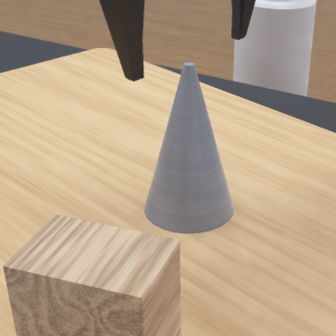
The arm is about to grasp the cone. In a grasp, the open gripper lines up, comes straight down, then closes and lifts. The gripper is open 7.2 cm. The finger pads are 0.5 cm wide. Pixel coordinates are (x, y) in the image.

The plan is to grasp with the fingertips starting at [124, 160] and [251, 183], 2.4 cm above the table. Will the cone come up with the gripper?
Yes.
